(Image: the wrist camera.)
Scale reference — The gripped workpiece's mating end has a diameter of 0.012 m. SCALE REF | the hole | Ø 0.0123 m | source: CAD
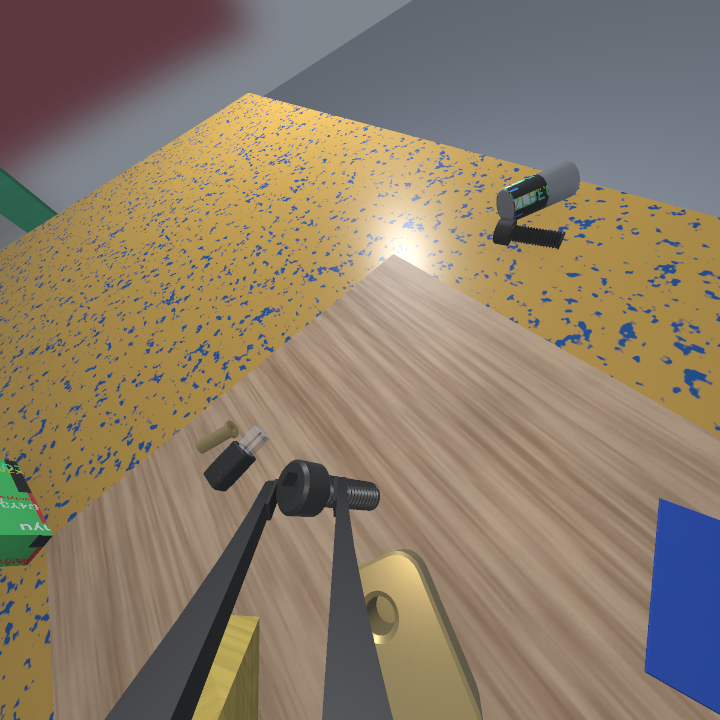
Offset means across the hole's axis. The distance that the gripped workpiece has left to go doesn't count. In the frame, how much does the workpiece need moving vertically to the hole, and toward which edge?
42.7 mm, toward the bottom edge
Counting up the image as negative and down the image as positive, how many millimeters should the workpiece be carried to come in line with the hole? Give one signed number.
+42.7 mm
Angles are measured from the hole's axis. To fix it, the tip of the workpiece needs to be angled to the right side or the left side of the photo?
It needs to be angled to the left side.
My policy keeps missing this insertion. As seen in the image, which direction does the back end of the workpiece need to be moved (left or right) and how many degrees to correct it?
Right, 26.2 degrees
